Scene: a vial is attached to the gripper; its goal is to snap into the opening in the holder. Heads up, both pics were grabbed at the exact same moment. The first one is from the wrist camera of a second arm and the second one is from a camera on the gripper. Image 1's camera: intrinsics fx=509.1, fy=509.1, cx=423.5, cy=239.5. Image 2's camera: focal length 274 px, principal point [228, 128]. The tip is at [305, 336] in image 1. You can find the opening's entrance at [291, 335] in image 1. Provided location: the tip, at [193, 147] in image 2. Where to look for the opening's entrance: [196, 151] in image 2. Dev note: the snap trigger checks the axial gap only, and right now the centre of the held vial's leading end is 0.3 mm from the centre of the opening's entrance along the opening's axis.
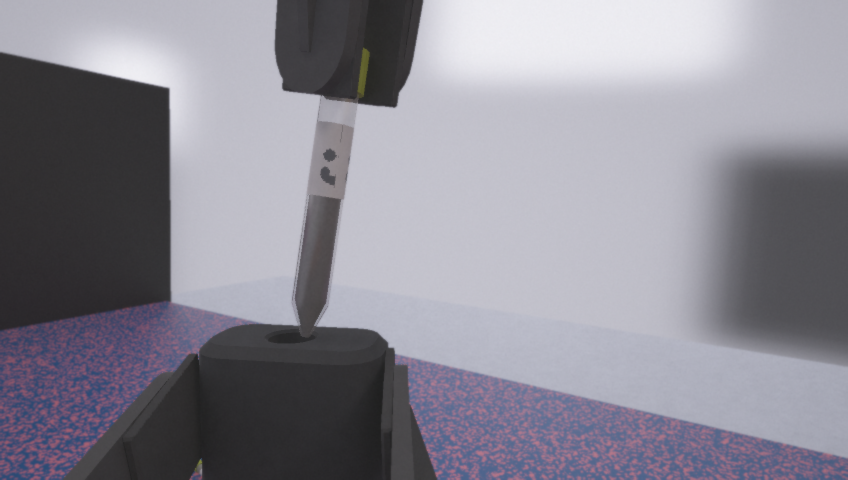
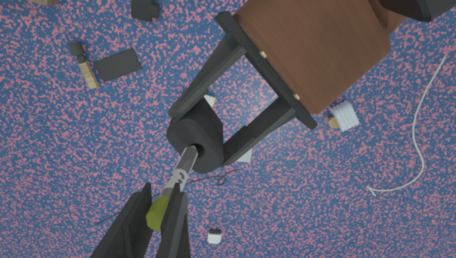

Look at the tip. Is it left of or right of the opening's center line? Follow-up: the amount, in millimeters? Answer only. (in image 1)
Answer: Right, 3.0 mm

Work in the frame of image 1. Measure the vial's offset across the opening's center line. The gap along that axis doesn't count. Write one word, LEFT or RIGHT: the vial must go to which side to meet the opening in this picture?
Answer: LEFT

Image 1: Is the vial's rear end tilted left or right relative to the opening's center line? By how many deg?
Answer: Right, 8.2°

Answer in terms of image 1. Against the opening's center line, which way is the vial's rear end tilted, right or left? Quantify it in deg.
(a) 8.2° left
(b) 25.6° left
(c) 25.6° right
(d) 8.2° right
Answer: d

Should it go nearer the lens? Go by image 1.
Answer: No

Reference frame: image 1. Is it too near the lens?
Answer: Yes
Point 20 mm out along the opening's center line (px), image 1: [291, 250]
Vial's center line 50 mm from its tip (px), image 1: [336, 118]
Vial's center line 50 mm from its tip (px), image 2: [169, 197]
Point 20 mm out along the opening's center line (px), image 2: [192, 170]
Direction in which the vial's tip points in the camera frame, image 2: [0.11, -0.40, 0.91]
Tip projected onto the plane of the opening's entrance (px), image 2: [193, 146]
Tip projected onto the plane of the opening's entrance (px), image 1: [305, 337]
